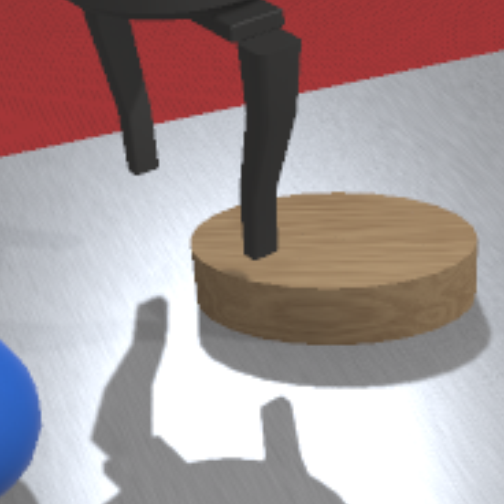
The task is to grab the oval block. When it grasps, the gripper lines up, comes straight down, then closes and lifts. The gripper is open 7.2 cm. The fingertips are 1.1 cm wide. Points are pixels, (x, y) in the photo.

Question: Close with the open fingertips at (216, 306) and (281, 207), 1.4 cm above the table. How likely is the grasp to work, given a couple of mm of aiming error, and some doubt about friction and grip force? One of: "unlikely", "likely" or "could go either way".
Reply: could go either way
